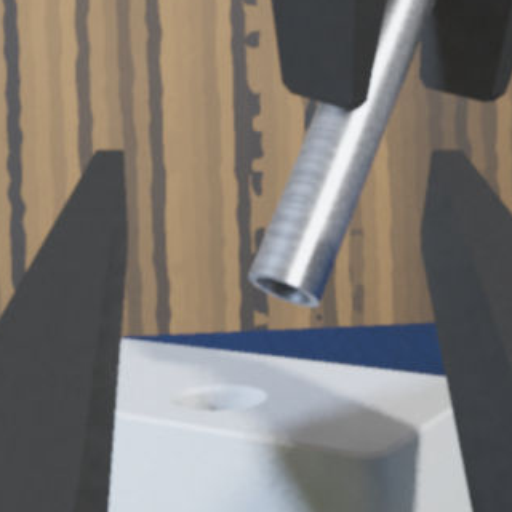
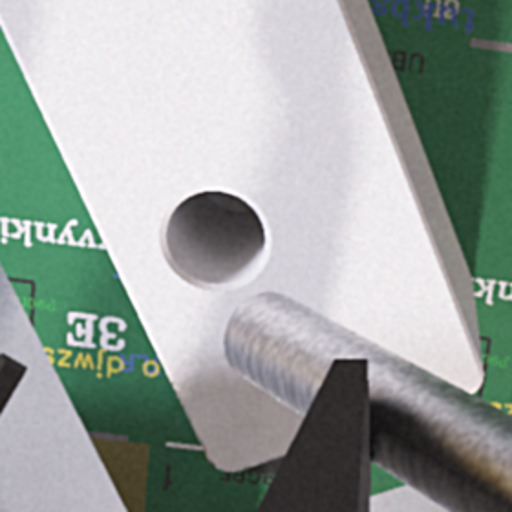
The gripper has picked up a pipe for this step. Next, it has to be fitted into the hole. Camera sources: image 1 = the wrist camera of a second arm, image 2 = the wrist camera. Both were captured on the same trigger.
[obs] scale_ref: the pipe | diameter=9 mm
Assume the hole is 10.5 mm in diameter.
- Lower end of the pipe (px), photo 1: (283, 290)
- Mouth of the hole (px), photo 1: (218, 397)
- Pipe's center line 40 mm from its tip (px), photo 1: (393, 14)
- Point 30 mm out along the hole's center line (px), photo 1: (209, 146)
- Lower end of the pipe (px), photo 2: (265, 336)
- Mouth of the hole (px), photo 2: (215, 239)
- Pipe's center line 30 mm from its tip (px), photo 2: (439, 439)
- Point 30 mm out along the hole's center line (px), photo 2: (171, 359)
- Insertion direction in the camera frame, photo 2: [-0.01, -0.38, 0.92]
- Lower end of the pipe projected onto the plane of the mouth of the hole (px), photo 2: (276, 288)
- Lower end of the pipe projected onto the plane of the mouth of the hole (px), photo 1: (286, 396)
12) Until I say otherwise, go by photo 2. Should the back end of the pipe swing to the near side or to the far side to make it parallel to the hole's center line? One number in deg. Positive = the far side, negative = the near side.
15
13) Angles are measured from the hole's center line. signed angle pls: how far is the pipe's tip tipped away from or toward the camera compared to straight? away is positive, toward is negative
+15°
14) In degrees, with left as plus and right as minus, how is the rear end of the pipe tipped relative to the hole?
-30°
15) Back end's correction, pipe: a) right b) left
b
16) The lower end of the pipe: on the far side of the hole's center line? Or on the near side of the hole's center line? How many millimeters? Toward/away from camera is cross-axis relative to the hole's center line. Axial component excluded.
Far side, 3 mm
